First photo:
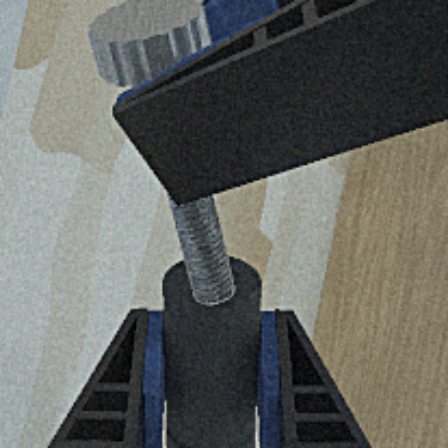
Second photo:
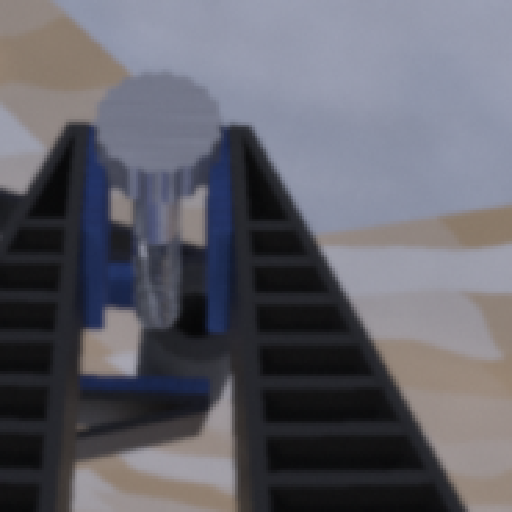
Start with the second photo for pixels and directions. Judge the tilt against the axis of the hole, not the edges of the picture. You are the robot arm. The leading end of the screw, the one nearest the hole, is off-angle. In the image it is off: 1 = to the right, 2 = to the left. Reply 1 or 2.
1
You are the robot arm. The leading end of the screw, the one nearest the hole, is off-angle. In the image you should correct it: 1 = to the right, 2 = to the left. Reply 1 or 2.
2
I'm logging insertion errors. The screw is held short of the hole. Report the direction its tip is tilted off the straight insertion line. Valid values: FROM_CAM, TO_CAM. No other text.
TO_CAM
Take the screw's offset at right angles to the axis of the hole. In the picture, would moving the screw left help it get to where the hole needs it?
No
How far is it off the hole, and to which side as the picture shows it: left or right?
5.3 mm to the left
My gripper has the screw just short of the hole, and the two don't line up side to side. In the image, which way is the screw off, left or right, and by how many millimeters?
Left, 5.3 mm
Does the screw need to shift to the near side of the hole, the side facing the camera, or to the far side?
far
